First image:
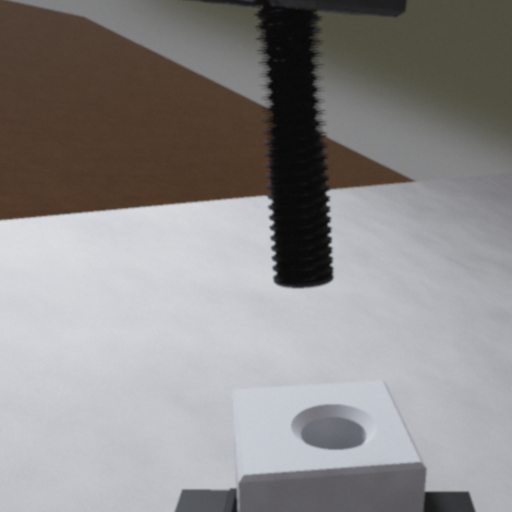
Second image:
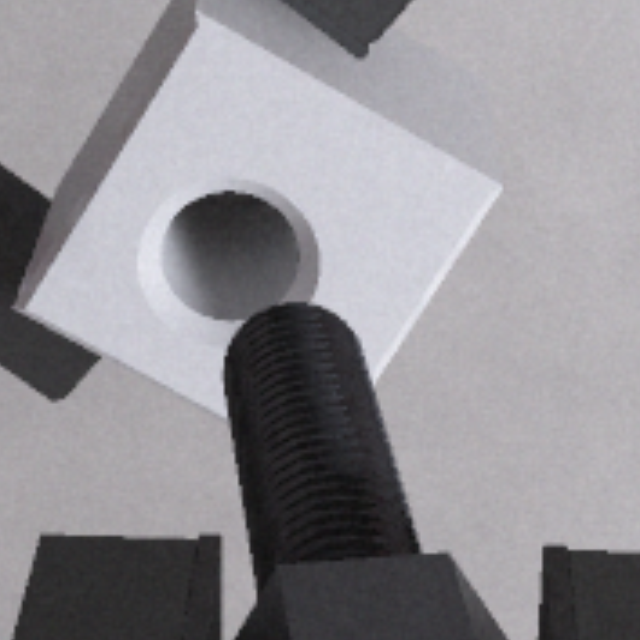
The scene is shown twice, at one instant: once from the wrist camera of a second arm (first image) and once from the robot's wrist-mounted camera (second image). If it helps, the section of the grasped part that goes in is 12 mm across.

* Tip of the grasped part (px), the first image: (303,280)
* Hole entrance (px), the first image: (334,425)
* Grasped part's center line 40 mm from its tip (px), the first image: (290,57)
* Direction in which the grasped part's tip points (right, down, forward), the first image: [0.06, 0.95, 0.30]
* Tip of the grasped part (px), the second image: (292,364)
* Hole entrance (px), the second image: (229,264)
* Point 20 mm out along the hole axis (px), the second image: (217,346)
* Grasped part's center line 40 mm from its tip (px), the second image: (347,608)
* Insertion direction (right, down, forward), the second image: [-0.02, -0.26, 0.97]
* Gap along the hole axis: 0.0296 m
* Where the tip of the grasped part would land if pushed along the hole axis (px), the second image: (300,239)
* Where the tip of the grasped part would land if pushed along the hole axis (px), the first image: (303,415)
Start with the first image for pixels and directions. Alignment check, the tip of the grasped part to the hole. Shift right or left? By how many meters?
Right, 0.0063 m
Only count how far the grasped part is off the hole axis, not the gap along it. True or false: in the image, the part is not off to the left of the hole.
False
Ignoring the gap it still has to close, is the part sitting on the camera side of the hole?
No
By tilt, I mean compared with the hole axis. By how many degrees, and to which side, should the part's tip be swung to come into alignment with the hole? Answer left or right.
4 degrees, left
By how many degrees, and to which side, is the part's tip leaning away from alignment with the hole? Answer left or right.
4 degrees, right
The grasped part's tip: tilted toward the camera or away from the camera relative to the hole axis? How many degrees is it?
Toward, 6°
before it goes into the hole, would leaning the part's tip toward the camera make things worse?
yes
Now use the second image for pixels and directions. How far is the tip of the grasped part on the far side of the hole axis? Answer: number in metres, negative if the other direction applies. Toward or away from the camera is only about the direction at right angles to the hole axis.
-0.0032
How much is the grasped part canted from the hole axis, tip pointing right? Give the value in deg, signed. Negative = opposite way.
-7
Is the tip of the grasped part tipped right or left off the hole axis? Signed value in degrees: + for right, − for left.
-7
